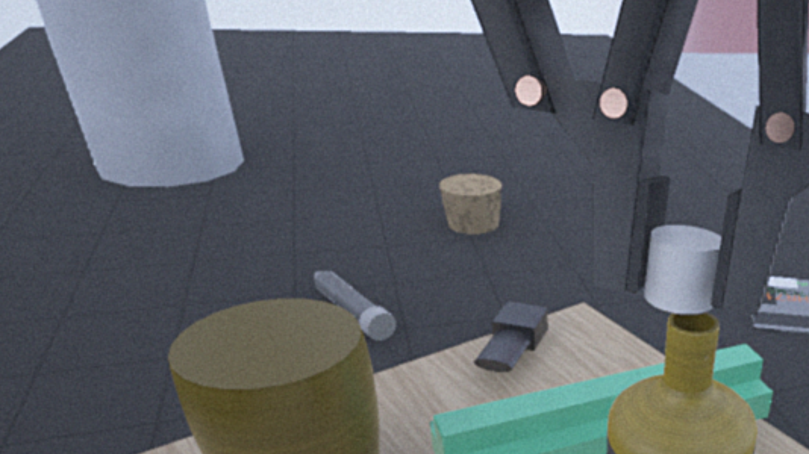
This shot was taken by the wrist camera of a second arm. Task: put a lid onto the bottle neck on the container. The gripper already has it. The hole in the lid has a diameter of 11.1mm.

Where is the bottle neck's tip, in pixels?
[693, 321]

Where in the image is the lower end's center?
[679, 299]

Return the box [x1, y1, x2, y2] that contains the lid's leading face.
[644, 285, 714, 314]

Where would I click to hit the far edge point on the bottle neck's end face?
[695, 308]

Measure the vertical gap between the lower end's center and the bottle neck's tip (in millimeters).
3.3 mm

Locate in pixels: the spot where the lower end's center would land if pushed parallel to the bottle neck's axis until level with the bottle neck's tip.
[678, 314]

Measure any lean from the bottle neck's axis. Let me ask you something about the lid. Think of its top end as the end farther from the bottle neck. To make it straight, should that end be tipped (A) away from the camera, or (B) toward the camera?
B

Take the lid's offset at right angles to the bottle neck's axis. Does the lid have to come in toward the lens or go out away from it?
in

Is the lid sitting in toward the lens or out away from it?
out

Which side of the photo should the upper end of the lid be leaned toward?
The left.

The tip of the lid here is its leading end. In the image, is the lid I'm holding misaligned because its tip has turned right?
No
